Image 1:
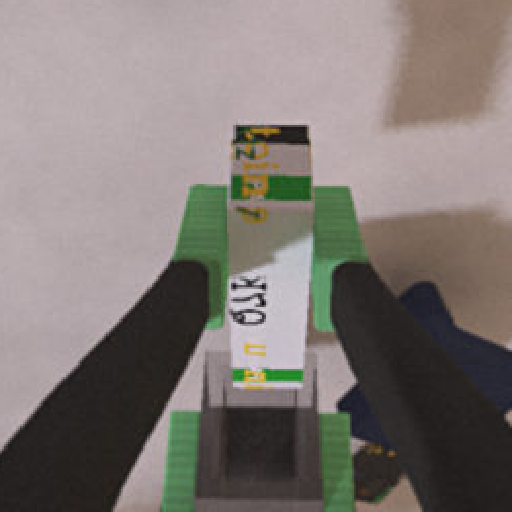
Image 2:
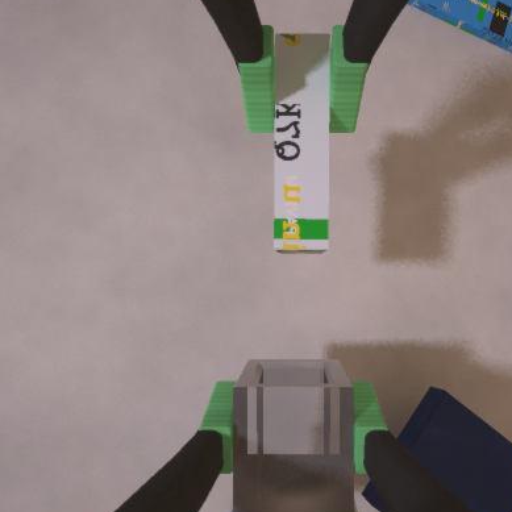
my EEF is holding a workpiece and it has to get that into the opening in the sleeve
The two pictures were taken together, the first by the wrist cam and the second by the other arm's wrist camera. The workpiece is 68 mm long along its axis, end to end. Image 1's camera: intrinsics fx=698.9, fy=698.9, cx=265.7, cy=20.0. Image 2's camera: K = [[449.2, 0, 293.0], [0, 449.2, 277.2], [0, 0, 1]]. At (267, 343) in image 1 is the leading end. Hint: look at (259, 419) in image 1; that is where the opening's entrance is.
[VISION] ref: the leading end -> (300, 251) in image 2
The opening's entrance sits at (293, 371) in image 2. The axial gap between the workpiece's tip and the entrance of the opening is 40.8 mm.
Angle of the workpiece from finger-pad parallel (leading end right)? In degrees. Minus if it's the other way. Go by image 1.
0
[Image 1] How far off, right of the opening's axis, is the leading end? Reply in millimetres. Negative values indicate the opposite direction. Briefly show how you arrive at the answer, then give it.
Leading end at (267, 343), opening at (259, 419)
Gap along the axis ≈ 40.8 mm
Pushed straight in, it lands at (267, 419)
Its miss has a component of 8.0 px right
Scale that way ≈ 3.37 px/mm
Offset = 8.0 / 3.37 = 2.4 mm
Answer: 2.4
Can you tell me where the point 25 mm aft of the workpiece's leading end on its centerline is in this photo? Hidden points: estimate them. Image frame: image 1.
(269, 286)
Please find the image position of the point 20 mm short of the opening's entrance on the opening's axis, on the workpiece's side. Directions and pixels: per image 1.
(259, 384)
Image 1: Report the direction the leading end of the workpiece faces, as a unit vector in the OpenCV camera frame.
[-0.01, 0.82, 0.57]
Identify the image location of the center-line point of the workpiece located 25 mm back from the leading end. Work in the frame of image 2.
(301, 177)
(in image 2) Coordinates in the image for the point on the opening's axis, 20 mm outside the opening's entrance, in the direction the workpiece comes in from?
(293, 312)
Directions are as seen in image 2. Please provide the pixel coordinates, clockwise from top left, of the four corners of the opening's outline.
(263, 362), (323, 362), (330, 382), (256, 382)
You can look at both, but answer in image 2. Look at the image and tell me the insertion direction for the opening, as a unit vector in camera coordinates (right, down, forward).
[0.00, 1.00, 0.01]
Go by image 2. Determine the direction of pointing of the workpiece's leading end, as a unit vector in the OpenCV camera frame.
[-0.01, 1.00, 0.01]
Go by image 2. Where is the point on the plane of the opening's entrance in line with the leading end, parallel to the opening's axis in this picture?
(300, 371)
